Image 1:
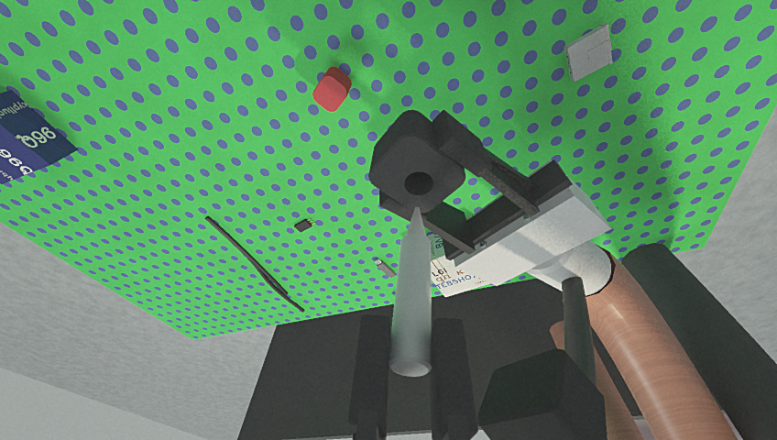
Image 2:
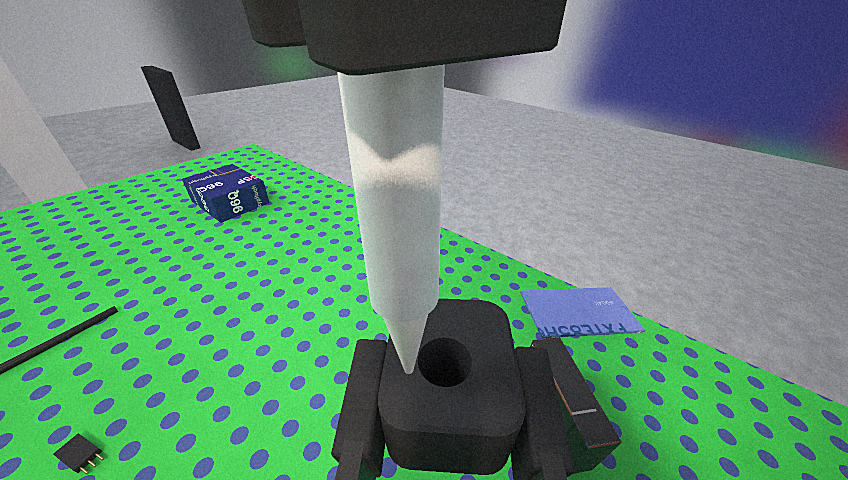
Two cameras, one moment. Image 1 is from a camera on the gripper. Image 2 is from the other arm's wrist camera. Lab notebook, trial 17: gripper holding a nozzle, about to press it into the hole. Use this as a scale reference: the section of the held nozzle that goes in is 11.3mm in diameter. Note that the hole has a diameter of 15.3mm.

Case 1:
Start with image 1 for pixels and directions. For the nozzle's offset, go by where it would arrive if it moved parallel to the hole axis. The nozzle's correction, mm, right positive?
1 mm
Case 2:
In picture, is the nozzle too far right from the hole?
No
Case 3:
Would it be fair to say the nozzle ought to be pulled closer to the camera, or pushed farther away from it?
pulled
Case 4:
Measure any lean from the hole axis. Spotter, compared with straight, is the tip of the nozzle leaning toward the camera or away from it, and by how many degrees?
Away from the camera, 2°
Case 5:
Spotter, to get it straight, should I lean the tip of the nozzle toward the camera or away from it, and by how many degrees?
Toward the camera, 2°
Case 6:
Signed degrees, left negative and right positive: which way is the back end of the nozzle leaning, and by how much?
-2°
